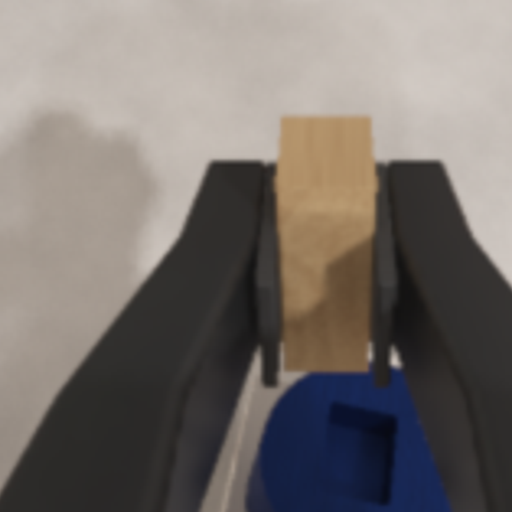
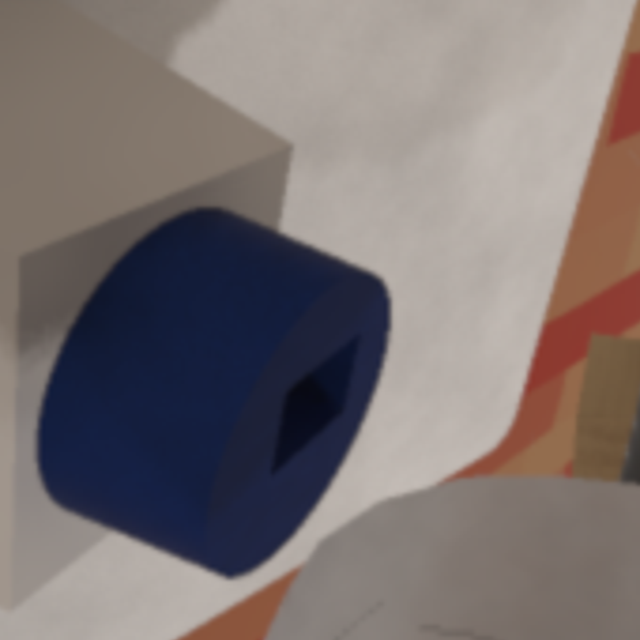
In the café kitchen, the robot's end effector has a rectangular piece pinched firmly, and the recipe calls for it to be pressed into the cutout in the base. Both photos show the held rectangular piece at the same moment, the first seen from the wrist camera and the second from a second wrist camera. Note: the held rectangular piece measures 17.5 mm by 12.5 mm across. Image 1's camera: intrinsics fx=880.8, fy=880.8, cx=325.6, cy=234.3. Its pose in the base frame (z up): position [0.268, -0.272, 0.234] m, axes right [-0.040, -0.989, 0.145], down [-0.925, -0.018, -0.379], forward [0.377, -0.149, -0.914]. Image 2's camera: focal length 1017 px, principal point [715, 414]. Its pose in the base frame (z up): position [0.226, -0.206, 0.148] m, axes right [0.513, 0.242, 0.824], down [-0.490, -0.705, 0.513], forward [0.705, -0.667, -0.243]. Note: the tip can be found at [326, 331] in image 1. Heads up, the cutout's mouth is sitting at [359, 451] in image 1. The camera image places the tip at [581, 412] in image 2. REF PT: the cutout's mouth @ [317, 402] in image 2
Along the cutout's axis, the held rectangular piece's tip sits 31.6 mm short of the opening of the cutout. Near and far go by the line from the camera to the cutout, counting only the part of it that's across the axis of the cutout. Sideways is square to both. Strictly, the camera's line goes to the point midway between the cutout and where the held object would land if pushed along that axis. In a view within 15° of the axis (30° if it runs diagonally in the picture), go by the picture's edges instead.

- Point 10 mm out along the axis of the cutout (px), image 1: [372, 426]
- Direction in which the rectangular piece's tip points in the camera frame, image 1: [0.00, 0.80, 0.60]
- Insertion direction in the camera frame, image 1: [-0.19, 0.63, 0.75]
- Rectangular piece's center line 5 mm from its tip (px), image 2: [621, 417]
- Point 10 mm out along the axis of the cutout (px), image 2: [390, 433]
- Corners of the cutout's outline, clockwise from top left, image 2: [285, 390], [361, 331], [343, 411], [269, 478]
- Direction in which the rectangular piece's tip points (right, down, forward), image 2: [-0.99, -0.11, -0.08]
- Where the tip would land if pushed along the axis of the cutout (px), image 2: [343, 309]
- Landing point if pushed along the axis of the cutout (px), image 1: [292, 425]
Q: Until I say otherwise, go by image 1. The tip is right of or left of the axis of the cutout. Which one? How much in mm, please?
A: Left, 13.0 mm
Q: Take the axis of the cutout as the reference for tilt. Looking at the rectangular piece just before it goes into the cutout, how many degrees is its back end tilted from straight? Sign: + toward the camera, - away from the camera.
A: -9°
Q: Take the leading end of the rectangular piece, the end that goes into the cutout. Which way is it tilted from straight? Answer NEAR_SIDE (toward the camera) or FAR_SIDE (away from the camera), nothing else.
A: NEAR_SIDE
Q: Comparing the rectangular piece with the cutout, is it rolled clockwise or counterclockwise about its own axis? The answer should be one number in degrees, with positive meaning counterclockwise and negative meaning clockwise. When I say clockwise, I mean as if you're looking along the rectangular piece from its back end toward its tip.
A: 7
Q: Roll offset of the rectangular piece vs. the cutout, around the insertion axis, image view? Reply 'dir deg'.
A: ccw 7
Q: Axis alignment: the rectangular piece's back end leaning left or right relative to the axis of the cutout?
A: Left
